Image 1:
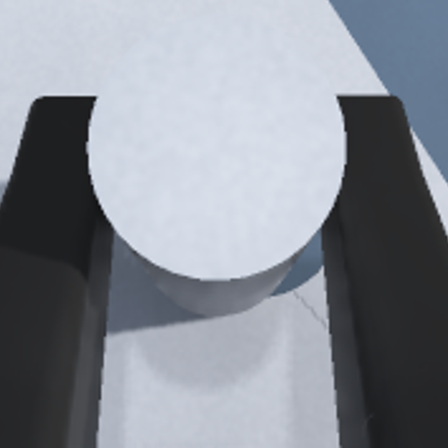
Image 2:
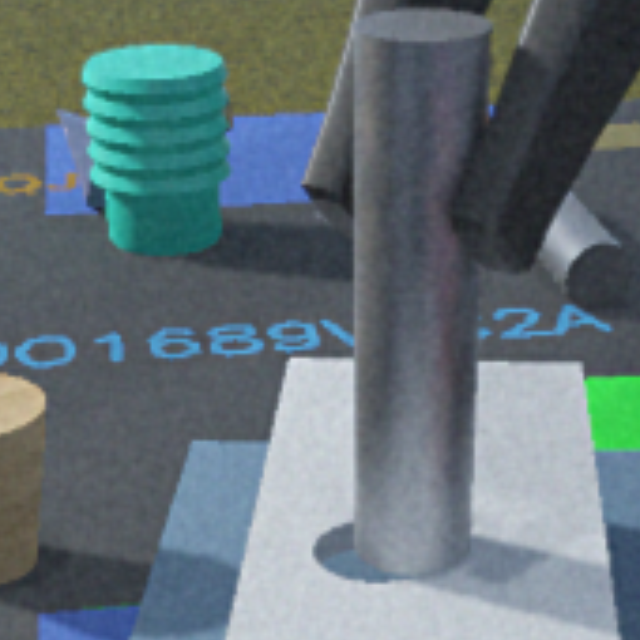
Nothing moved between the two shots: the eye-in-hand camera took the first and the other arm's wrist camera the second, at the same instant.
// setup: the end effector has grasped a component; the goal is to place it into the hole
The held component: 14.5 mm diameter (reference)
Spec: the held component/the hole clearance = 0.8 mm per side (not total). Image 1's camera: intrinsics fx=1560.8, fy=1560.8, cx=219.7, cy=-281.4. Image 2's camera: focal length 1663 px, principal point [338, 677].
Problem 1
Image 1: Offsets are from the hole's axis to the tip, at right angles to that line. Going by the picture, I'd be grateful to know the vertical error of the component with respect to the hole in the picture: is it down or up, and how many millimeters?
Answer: Down, 2.5 mm
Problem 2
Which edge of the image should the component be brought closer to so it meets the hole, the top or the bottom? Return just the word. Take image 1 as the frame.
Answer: top
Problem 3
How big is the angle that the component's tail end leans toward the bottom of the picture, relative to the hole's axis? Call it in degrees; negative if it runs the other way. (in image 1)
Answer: 0
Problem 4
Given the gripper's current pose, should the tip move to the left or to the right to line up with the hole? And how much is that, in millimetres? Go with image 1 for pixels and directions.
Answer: Right, 3.7 mm
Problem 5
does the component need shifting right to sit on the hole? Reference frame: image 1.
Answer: yes
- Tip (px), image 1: [217, 233]
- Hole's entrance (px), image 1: [256, 206]
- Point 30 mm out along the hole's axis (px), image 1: [266, 167]
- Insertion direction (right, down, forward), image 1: [0.00, 0.39, 0.92]
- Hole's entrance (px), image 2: [376, 550]
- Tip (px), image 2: [412, 545]
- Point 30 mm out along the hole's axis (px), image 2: [378, 322]
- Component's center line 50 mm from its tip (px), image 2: [420, 140]
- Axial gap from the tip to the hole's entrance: 0.7 mm
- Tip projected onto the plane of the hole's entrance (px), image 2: [412, 550]
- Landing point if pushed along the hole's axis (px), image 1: [217, 233]
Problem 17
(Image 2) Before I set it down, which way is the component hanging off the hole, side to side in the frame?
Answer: Right
